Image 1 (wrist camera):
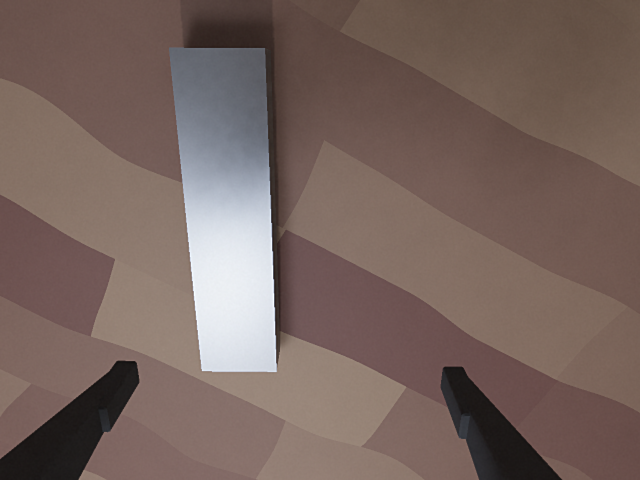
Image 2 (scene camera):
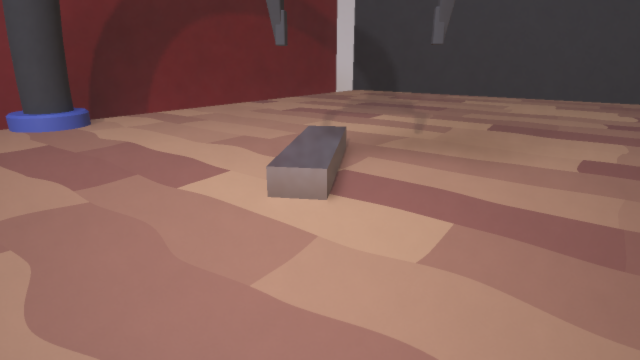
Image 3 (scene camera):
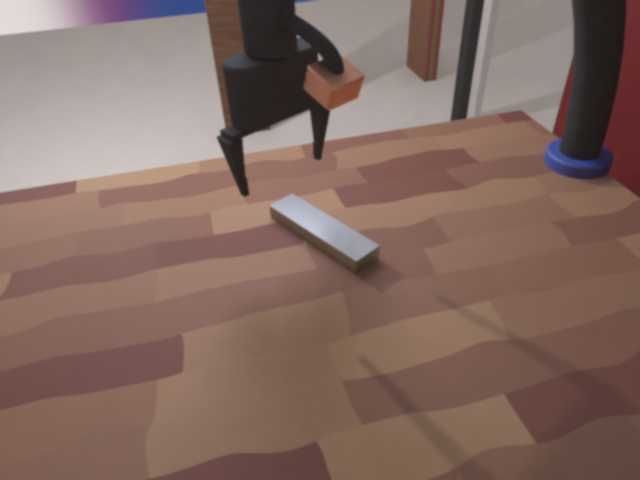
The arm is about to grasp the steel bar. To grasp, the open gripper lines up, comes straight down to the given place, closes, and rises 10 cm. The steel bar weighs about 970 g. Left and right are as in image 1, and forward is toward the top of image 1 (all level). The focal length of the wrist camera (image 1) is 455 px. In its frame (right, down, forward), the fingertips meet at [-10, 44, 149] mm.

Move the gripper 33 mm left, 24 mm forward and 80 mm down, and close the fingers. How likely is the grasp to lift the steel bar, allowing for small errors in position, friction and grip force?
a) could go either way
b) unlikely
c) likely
c
